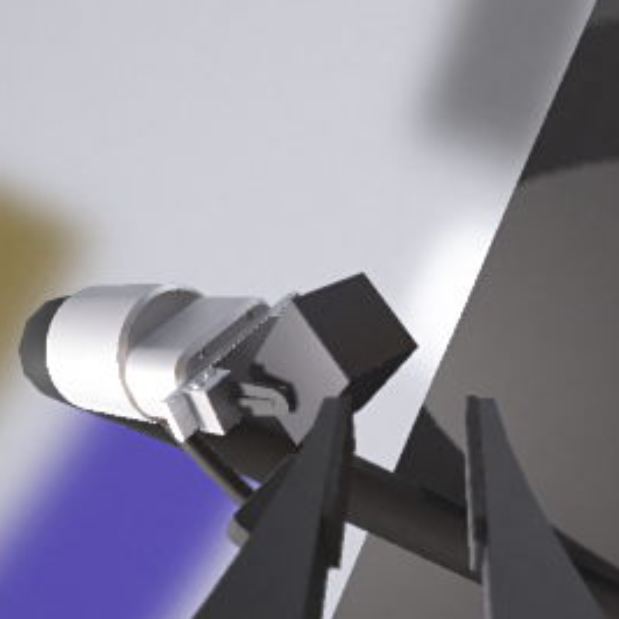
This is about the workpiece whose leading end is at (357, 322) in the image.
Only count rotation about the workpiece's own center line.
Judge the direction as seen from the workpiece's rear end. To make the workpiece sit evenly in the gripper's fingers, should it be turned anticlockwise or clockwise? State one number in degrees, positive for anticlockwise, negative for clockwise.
-15
